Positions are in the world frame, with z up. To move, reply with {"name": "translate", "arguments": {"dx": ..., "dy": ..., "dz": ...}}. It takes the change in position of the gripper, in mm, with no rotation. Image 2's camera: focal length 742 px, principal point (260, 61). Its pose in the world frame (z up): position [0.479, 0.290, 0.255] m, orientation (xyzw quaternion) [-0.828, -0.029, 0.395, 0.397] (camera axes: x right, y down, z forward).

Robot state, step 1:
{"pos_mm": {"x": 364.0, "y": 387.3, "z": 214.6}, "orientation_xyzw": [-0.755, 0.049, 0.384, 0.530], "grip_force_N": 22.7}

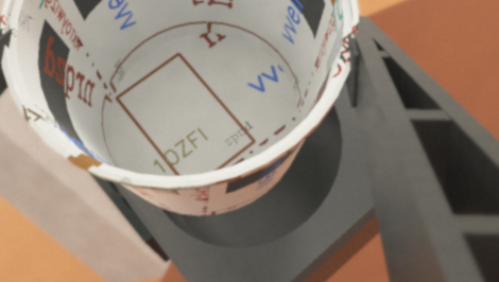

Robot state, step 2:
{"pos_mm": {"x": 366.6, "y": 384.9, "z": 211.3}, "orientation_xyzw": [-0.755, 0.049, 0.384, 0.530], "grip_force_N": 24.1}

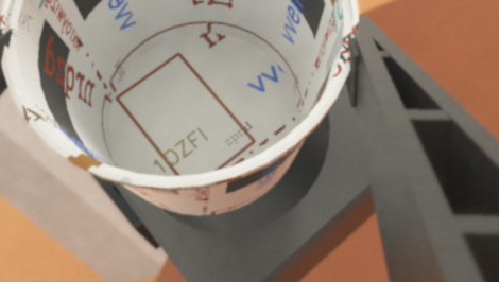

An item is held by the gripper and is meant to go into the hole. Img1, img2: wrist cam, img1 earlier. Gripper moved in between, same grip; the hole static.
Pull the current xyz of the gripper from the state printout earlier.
{"x": 366.6, "y": 384.9, "z": 211.3}
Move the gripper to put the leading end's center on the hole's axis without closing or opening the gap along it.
{"name": "translate", "arguments": {"dx": 2.4, "dy": 1.4, "dz": -1.1}}
